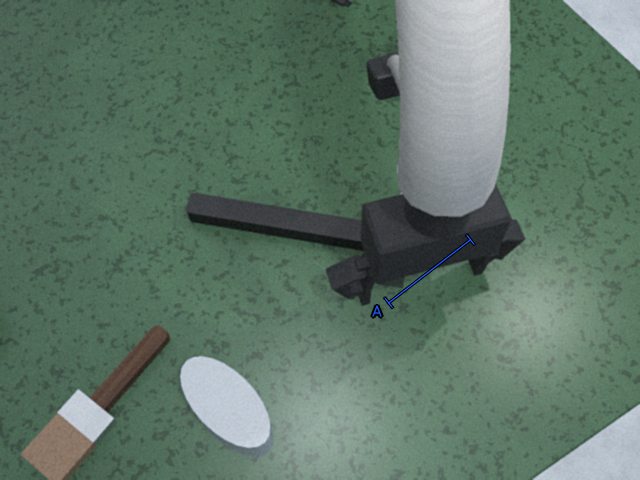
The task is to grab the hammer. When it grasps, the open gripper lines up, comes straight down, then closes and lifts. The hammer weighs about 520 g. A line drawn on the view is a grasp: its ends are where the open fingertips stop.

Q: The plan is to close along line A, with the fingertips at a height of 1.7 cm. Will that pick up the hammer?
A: No
